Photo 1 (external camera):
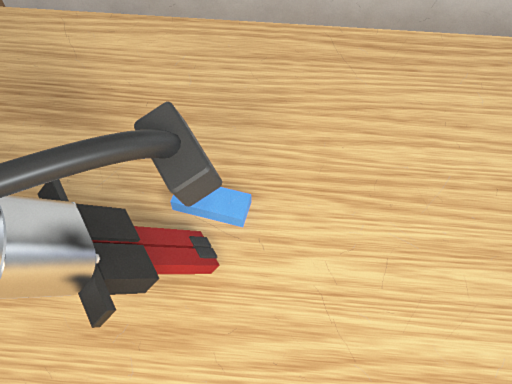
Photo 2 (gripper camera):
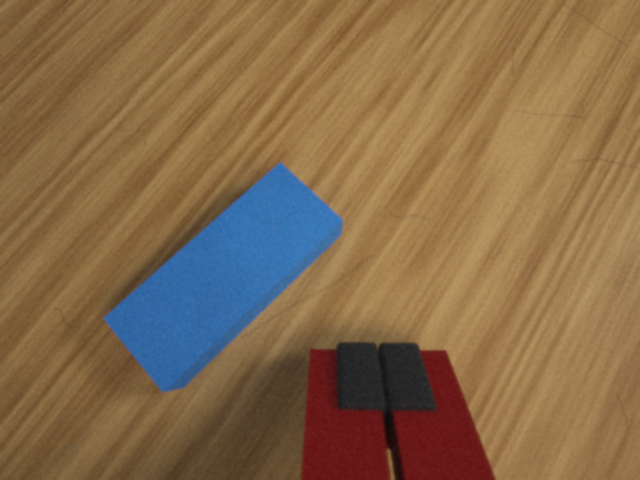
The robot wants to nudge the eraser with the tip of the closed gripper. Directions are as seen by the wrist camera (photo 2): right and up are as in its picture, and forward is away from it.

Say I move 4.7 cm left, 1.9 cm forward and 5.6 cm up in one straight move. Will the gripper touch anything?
Yes
